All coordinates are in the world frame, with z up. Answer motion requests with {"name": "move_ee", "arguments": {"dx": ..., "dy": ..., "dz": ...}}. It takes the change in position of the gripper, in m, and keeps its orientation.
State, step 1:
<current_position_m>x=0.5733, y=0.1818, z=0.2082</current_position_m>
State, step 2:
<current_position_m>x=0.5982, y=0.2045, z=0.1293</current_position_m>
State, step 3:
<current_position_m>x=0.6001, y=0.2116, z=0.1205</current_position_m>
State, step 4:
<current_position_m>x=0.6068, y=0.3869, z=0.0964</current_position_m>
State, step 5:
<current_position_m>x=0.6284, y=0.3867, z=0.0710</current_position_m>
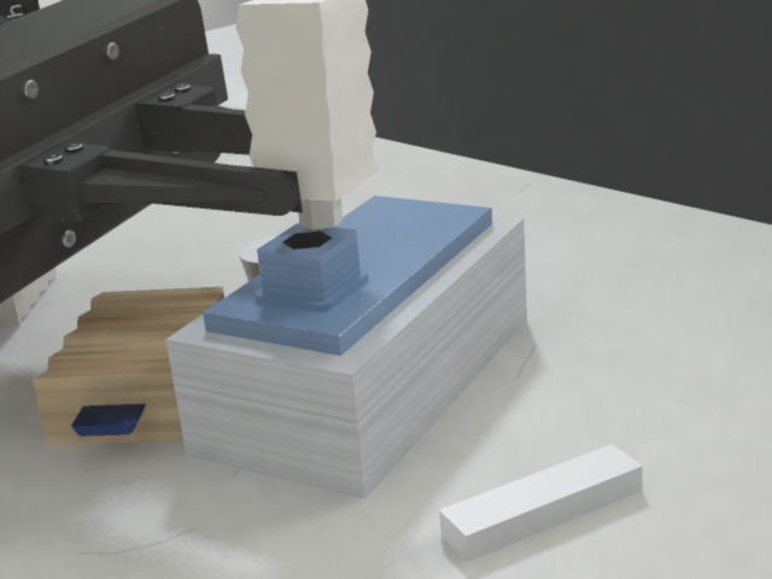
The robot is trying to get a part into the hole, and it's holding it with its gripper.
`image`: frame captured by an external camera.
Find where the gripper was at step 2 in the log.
x=0.5982, y=0.2045, z=0.1293
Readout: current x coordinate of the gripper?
0.6284
